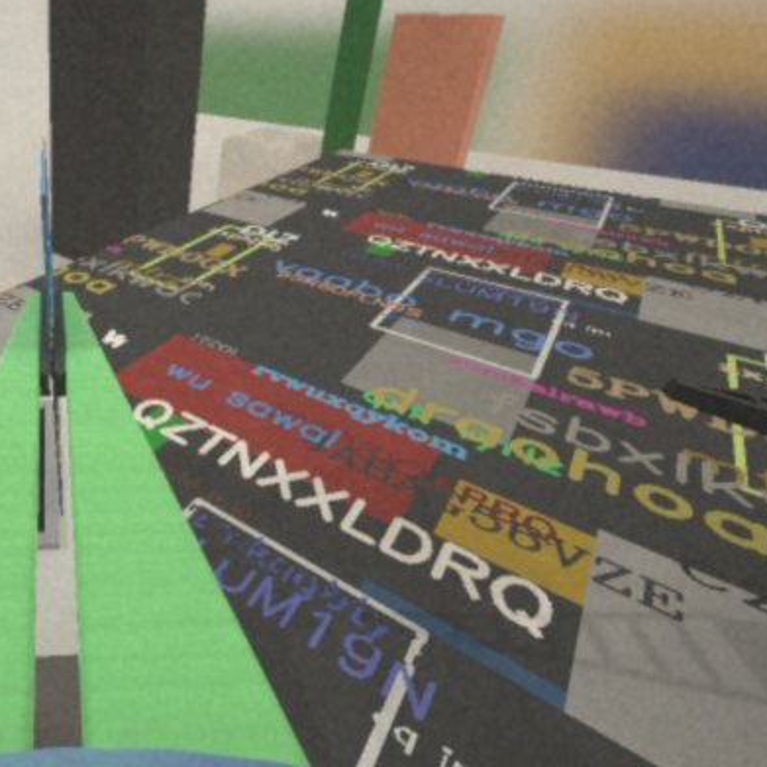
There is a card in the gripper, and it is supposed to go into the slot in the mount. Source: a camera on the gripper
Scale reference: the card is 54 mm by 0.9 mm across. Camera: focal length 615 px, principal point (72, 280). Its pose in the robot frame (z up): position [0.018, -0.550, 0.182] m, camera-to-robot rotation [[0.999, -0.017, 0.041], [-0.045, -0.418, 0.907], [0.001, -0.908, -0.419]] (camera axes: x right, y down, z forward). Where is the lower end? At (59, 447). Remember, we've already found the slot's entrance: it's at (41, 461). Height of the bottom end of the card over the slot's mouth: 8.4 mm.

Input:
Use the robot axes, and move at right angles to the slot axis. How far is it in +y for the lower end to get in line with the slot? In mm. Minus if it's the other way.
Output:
4

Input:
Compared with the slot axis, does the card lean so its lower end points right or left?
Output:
Right

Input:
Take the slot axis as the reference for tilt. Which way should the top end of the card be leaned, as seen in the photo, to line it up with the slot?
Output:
Right

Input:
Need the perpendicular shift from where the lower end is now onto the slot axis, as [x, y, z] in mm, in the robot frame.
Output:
[-5.6, 3.6, 0.0]

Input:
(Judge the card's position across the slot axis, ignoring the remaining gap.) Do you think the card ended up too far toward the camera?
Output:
Yes

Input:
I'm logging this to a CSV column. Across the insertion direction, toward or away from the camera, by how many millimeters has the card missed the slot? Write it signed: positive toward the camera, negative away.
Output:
4

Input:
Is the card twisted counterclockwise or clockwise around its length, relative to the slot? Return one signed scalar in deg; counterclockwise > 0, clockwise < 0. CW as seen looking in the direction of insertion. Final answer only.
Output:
0

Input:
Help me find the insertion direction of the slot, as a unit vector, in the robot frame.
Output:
[0.00, 0.00, -1.00]

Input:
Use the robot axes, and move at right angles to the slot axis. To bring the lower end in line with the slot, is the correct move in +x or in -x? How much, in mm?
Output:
6 mm -x

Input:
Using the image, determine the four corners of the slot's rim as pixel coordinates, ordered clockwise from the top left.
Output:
(38, 407), (44, 407), (45, 531), (37, 532)

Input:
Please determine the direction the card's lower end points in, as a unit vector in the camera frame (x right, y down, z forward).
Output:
[0.04, 0.91, 0.42]

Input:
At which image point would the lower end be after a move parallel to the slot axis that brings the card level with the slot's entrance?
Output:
(60, 469)
